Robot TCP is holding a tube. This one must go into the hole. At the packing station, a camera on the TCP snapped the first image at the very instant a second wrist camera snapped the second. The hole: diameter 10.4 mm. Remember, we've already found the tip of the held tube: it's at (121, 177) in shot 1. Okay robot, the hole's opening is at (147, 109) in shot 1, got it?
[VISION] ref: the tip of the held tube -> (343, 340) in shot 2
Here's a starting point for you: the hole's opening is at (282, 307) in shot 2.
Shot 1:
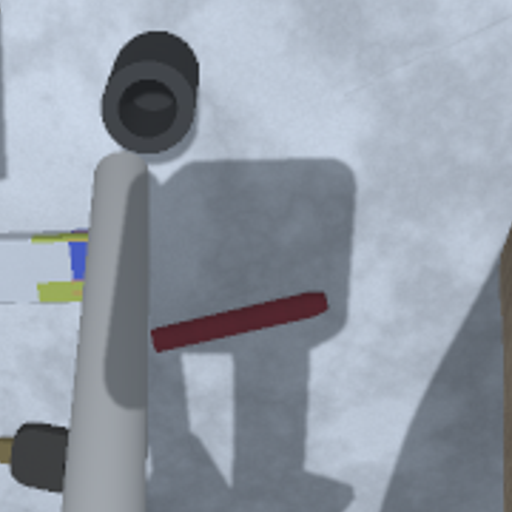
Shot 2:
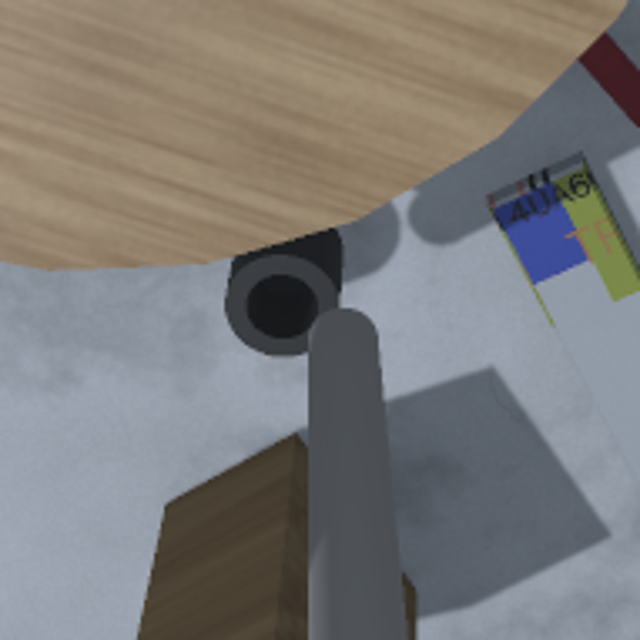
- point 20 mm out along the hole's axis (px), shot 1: (136, 152)
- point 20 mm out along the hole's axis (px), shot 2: (273, 375)
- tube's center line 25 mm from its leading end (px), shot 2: (346, 416)
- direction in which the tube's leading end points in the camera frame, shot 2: [0.00, -0.37, 0.93]
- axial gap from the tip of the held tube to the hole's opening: 10.2 mm
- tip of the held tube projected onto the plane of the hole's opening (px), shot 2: (345, 306)
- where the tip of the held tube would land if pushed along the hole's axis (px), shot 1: (127, 154)
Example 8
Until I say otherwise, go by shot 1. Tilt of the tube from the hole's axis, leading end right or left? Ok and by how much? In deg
5.6° left
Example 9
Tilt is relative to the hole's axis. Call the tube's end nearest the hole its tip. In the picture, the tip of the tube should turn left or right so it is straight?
right
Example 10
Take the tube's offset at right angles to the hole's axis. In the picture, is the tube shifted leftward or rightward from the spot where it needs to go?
It's shifted leftward.
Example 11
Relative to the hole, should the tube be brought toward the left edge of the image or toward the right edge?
It should be brought toward the right edge.
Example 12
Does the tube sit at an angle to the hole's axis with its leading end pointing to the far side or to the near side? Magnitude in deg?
3.8° to the near side
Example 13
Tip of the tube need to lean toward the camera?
No
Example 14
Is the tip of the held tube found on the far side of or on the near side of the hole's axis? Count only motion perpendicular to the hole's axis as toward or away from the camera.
far side
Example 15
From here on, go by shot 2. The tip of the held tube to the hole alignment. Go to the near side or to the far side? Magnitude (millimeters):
1.1 mm to the far side
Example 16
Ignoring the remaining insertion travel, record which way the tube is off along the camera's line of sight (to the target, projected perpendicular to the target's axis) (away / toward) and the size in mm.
Toward, 1.1 mm
